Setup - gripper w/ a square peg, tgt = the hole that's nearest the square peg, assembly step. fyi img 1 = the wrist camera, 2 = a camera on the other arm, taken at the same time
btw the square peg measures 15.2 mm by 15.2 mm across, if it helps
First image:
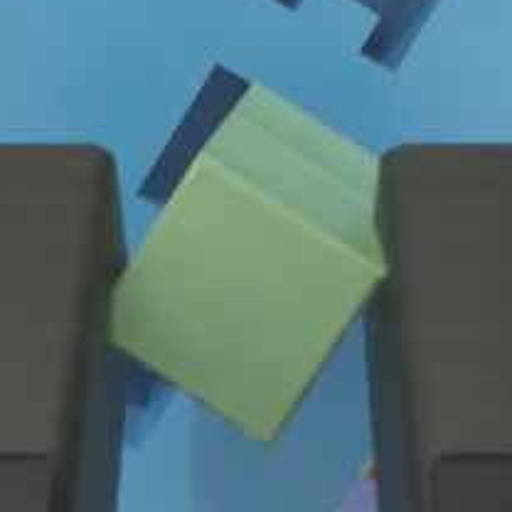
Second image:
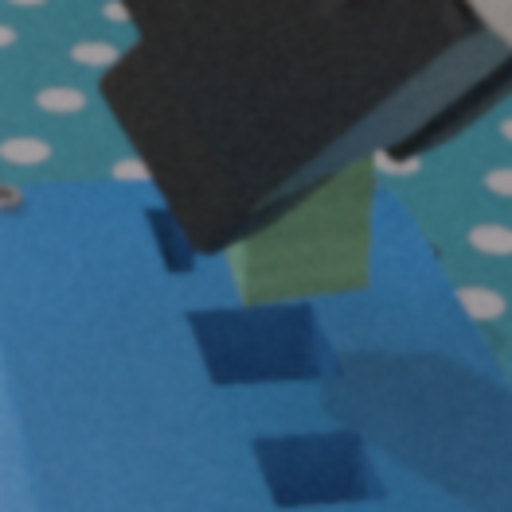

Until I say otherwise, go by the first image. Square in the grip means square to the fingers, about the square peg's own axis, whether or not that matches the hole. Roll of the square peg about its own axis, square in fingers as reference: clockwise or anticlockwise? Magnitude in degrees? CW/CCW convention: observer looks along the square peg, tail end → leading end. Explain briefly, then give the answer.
Across its leading end, its midline runs from x=220, y=147 to x=342, y=225
Square in the fingers, that would run from x=210, y=184 to x=354, y=188
So it's rolled about 32° clockwise
So: Clockwise, 32°
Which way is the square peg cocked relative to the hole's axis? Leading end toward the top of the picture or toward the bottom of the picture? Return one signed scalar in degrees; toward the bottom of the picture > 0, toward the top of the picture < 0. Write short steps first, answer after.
Leading end at x=281, y=186
30 mm back along its center line: x=243, y=282
If it were straight, that would be at x=299, y=273
The difference has a component of 10.3 px toward the bottom of the picture
At about 13.56 px/mm, that's 10.3 / 13.56 = 0.8 mm
Its tail end leans asin(0.8 / 30) = 2° that way, so its leading end points toward the top of the picture
So: -2
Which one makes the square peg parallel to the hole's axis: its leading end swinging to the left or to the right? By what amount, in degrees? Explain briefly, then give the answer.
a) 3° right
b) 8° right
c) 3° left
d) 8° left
Leading end at x=281, y=186
30 mm back along its center line: x=243, y=282
If it were straight, that would be at x=299, y=273
The difference has a component of 55.9 px to the left
At about 13.75 px/mm, that's 55.9 / 13.75 = 4.1 mm
Its tail end leans asin(4.1 / 30) = 8° that way, so its leading end points to the right
So: d
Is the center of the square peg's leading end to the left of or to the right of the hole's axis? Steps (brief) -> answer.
Leading end at x=281, y=186, hole at x=242, y=168
Gap along the axis ≈ 10.3 mm
Pushed straight in, it lands at x=277, y=166
Its miss has a component of 35.3 px to the right
Scale that way ≈ 9.4 px/mm
Offset = 35.3 / 9.4 = 3.8 mm
So: Right
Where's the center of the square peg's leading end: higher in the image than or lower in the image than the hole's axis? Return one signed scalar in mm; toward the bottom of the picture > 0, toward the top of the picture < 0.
-0.3
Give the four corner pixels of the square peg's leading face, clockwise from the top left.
x=258, y=87, x=381, y=166, x=304, y=284, x=183, y=206
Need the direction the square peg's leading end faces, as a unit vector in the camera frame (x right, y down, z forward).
[0.11, -0.08, 0.99]
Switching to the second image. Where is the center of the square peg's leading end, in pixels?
x=290, y=262
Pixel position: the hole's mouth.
x=263, y=343
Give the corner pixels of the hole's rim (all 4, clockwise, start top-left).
x=184, y=311, x=310, y=302, x=346, y=376, x=213, y=386
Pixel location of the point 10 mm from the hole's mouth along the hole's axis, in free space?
x=270, y=275
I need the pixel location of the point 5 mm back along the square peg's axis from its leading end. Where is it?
x=291, y=229
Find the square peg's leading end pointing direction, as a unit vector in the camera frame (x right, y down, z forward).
[0.03, 0.81, 0.59]
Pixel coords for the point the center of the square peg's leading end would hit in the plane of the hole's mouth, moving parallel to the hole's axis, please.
x=283, y=331
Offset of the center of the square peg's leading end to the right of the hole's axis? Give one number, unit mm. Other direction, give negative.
2.2
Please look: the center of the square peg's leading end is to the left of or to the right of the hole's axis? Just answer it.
Right
